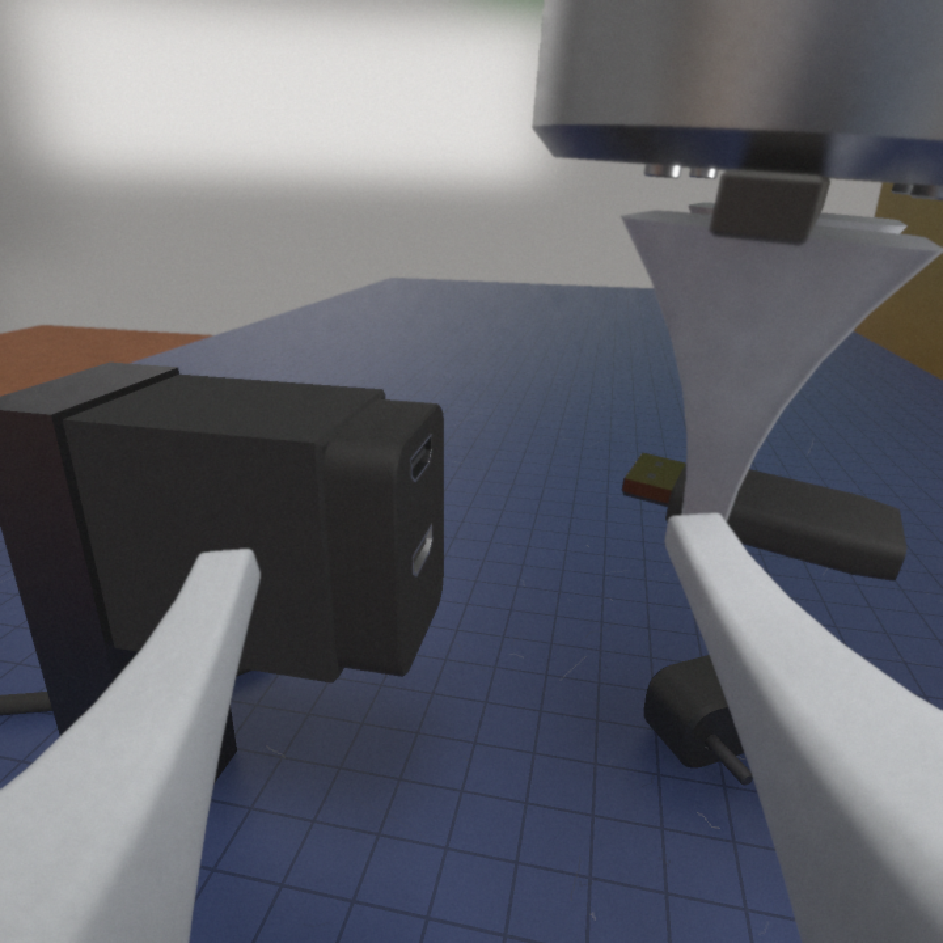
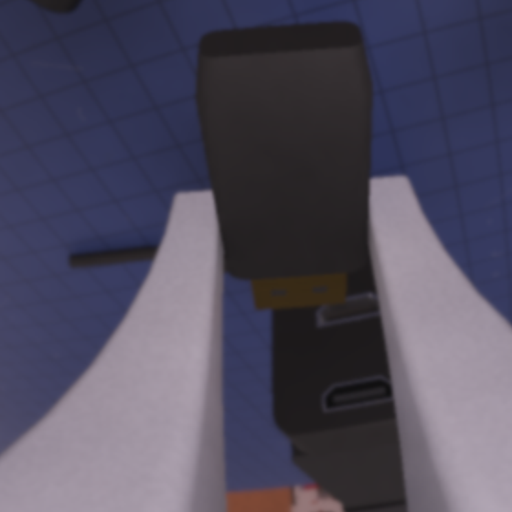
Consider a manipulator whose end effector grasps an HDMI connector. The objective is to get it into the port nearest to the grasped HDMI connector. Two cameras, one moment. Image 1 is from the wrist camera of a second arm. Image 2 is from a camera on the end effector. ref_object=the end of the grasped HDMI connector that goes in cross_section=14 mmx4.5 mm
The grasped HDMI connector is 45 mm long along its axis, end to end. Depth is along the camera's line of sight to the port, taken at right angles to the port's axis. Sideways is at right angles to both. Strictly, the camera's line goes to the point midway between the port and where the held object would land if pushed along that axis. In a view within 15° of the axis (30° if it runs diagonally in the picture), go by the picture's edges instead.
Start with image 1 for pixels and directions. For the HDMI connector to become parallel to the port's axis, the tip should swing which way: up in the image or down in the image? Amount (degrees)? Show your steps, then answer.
Tip at (631, 474)
30 mm back along its center line: (798, 518)
If it were straight, that would be at (796, 490)
The difference has a component of 26.9 px down in the image
At about 5.54 px/mm, that's 26.9 / 5.54 = 4.9 mm
Its back end leans asin(4.9 / 30) = 9° that way, so its tip points up in the image
Answer: 9 deg down

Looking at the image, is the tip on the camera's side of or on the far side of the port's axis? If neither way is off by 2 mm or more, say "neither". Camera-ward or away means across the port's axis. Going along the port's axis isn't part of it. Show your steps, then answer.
Image 1: tip at (631, 474), port at (421, 459)
Image 2: tip at (299, 296), port at (358, 393)
Let g be the gap along the axis, d the offset away from image 1's camera, and s the offset downward in image 1
s ≈ -0.8 mm
In image 1 it looks 40.5 mm out along the axis: 0.97 g + 0.26 d = 40.5
In image 2 it looks -0.1 mm across the axis (right is positive): -0.71 d + 0.7 s = -0.1
Solving: g = 41.9 mm, d = -0.6 mm
Answer: neither

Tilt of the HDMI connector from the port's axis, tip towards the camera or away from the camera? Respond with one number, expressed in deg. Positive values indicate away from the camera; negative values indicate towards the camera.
12

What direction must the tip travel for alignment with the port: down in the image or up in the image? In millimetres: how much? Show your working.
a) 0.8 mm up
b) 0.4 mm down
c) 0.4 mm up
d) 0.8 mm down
Tip at (631, 474), port at (421, 459)
Gap along the axis ≈ 42.1 mm
Pushed straight in, it lands at (421, 455)
Its miss has a component of 3.8 px up in the image
Scale that way ≈ 4.86 px/mm
Offset = 3.8 / 4.86 = 0.8 mm
Answer: d

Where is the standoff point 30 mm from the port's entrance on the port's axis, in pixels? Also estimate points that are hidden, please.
(568, 473)

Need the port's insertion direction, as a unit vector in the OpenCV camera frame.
[-0.98, -0.09, 0.18]

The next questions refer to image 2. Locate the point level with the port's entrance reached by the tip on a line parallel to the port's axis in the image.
(359, 396)
